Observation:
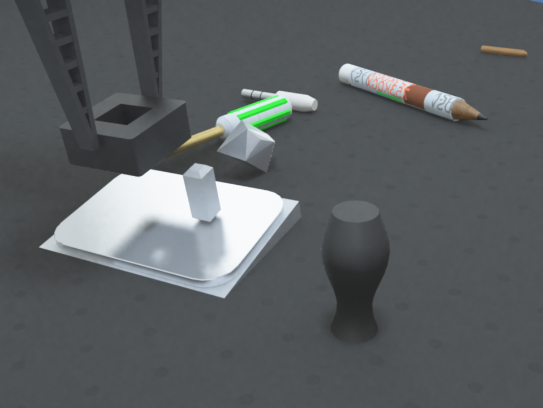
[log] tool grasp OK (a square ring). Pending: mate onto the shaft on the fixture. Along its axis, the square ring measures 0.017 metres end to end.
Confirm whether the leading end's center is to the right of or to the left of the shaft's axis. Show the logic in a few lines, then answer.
Leading end at (131, 150), shaft at (196, 167)
Gap along the axis ≈ 1.1 mm
Pushed straight on, it lands at (132, 152)
Its miss has a component of 58.9 px to the left
Scale that way ≈ 2.41 px/mm
Offset = 58.9 / 2.41 = 24.4 mm
Final answer: left
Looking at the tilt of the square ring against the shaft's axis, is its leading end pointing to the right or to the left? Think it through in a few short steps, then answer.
Leading end at (131, 150)
10 mm back along its center line: (127, 129)
If it were straight, that would be at (126, 129)
The difference has a component of 0.8 px to the right
At about 2.41 px/mm, that's 0.8 / 2.41 = 0.3 mm
Its rear end leans asin(0.3 / 10) = 2° that way, so its leading end points to the left
Final answer: left
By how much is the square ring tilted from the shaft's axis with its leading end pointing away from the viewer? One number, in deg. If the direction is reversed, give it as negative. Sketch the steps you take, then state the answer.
If it were straight, the square ring would be seen about 63° from end-on
It's seen about 65° from end-on
Its rear end leans 65 - 63 = 2° away from the viewer, so its leading end points toward the viewer
Final answer: -2
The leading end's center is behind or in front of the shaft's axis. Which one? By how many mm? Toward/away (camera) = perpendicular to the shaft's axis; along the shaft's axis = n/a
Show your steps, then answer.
Leading end at (131, 150), shaft at (196, 167)
Gap along the axis ≈ 1.1 mm
Pushed straight on, it lands at (132, 152)
Its miss has a component of 28.8 px away from the viewer
Scale that way ≈ 1.14 px/mm
Offset = 28.8 / 1.14 = 25.3 mm
Final answer: behind, 25.3 mm
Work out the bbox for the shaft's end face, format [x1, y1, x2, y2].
[188, 163, 205, 171]
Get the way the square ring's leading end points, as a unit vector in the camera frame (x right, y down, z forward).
[0.09, 0.85, 0.52]
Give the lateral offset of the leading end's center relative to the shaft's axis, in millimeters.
35.2 mm
